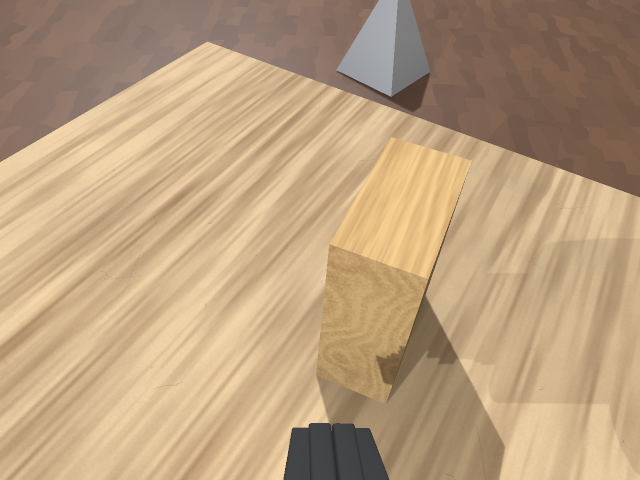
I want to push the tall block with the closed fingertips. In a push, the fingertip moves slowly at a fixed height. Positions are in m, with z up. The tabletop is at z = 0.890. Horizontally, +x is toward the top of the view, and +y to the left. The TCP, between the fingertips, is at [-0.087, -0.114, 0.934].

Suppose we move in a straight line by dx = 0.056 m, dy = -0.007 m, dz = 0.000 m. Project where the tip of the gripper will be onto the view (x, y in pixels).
[349, 274]

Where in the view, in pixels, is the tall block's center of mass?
[388, 275]

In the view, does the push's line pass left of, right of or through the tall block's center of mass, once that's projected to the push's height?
Left of it

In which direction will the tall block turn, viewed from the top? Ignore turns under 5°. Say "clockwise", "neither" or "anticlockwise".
clockwise
